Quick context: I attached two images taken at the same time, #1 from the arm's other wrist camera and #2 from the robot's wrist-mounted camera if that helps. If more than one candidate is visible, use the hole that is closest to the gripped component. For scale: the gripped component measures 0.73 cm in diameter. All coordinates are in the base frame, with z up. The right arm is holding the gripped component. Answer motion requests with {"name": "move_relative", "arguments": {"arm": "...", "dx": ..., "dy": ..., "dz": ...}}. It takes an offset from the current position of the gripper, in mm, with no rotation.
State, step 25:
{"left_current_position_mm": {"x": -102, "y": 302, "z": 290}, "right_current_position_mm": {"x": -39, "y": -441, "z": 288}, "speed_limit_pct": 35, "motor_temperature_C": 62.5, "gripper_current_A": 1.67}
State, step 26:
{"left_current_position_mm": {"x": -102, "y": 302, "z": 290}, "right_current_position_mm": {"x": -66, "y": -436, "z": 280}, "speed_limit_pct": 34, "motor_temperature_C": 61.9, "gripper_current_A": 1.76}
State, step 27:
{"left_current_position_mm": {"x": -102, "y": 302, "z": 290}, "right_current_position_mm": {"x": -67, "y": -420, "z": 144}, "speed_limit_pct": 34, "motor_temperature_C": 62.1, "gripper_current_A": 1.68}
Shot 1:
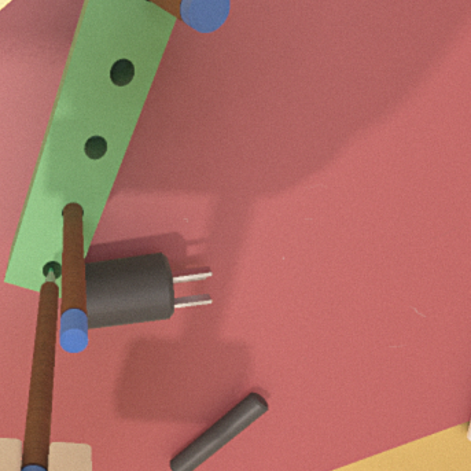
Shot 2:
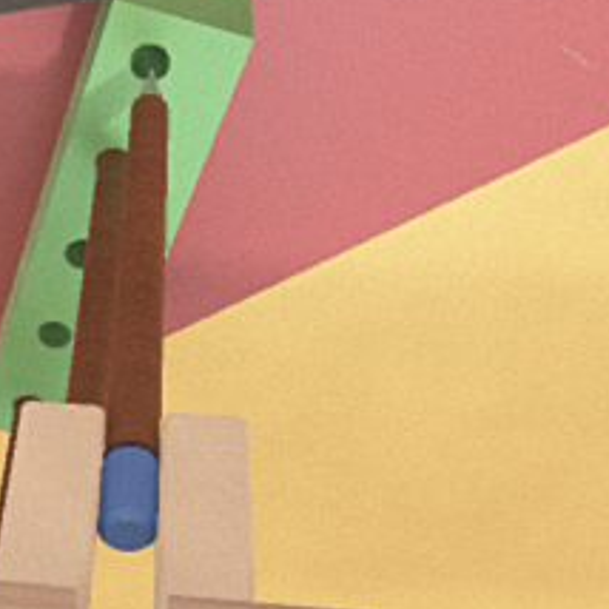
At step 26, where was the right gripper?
{"x": -66, "y": -436, "z": 280}
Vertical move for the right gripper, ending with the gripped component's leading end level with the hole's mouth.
{"name": "move_relative", "arguments": {"arm": "right", "dx": 0, "dy": 0, "dz": -1}}
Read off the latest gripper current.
1.68 A
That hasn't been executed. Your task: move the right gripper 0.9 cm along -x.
{"name": "move_relative", "arguments": {"arm": "right", "dx": -9, "dy": 0, "dz": 0}}
